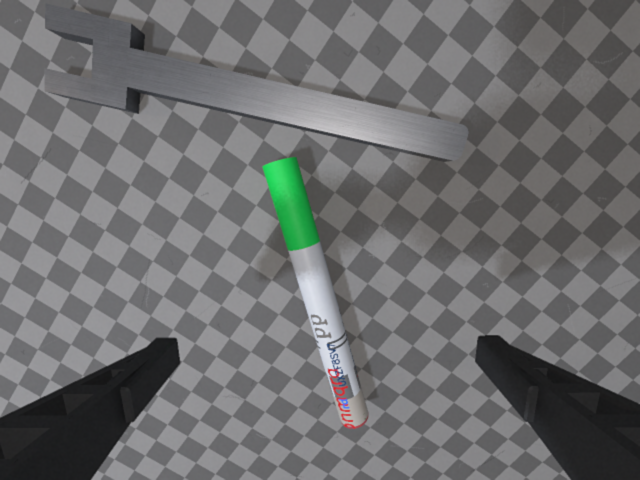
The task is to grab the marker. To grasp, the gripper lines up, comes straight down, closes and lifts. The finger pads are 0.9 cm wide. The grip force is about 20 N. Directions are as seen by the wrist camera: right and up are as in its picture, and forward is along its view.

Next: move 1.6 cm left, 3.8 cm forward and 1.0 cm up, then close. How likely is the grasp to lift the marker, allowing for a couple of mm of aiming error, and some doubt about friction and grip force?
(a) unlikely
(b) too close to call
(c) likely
b
